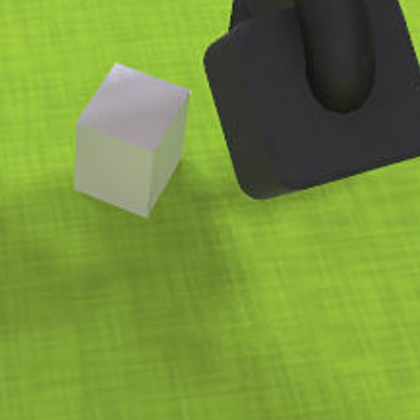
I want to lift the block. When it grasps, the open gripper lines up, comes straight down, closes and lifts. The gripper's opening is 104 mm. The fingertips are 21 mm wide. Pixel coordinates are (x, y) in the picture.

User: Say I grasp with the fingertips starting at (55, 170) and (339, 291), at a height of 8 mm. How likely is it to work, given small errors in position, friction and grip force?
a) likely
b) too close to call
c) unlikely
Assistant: b
